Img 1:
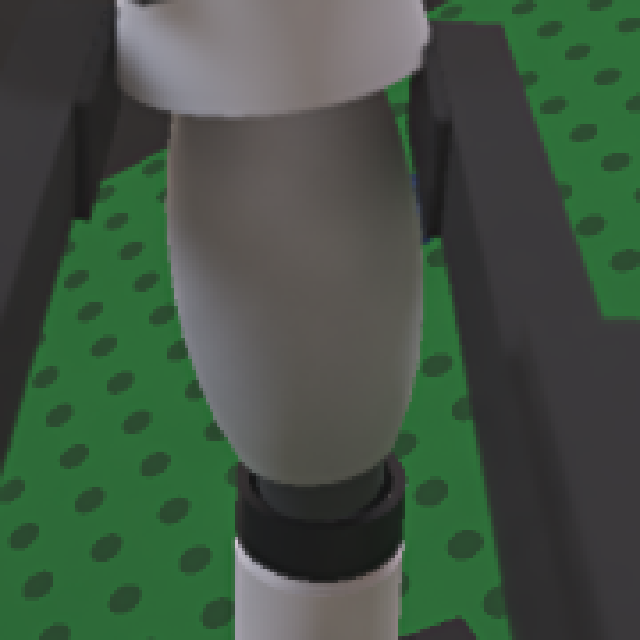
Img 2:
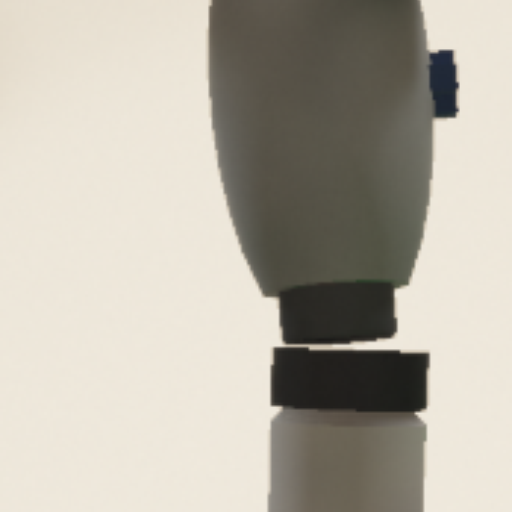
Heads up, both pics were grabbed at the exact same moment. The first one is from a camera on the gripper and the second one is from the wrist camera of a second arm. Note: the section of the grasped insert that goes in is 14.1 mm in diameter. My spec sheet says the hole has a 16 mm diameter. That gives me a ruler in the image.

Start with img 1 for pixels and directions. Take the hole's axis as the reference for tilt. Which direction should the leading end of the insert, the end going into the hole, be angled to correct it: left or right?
left

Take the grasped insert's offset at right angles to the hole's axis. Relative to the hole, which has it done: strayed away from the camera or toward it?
toward
